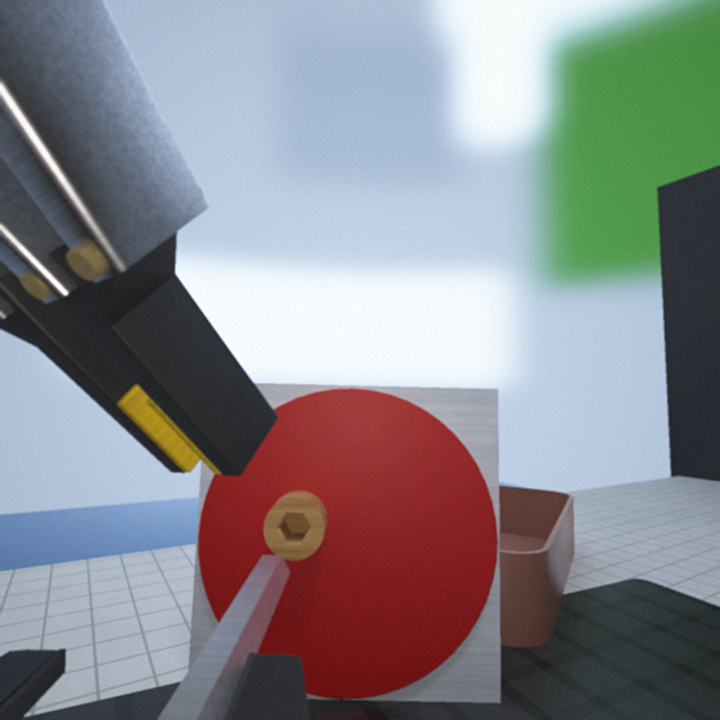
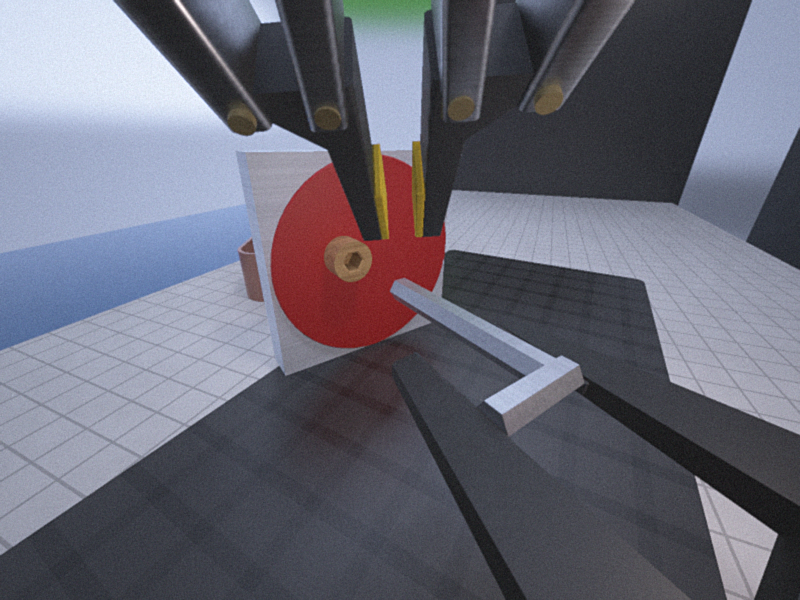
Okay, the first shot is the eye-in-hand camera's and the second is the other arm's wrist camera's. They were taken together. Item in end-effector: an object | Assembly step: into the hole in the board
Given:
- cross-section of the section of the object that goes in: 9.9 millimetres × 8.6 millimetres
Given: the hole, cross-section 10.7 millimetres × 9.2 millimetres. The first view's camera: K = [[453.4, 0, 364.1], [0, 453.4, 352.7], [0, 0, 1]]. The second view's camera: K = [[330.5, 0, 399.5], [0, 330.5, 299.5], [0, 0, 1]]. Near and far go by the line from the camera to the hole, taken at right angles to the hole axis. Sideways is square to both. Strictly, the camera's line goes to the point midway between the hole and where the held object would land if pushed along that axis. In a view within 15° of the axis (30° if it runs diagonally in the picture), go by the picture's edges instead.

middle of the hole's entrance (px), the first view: (294, 528)
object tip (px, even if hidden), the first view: (271, 571)
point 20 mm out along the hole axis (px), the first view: (284, 546)
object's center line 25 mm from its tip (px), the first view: (248, 615)
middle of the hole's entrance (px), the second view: (353, 262)
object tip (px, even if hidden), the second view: (398, 288)
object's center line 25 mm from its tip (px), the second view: (437, 310)
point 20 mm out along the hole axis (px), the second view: (373, 273)
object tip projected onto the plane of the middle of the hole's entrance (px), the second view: (353, 261)
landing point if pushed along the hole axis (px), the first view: (294, 528)
